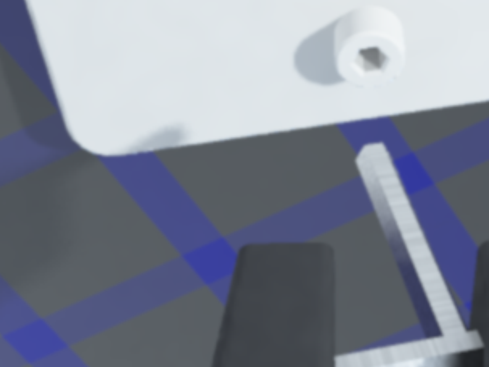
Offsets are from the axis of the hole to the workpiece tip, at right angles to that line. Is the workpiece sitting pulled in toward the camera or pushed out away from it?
Pulled in toward the camera, 2.2 mm.
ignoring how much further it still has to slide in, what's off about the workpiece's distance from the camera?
it's too close
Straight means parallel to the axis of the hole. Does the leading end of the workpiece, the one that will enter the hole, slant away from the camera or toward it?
away
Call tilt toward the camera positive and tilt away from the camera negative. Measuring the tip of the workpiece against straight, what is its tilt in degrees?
-9°
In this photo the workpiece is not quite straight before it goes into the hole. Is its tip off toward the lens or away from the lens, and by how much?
Away from the lens, 9°
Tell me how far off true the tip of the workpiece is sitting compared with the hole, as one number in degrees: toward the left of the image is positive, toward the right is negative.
12°
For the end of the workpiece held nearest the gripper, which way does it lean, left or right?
right
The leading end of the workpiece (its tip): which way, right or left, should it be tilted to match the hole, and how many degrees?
Right, 12°
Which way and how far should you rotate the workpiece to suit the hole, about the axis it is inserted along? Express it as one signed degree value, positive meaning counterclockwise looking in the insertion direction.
+10°
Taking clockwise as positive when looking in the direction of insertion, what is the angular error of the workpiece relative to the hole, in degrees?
10°
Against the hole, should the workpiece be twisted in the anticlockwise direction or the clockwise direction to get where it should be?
anticlockwise
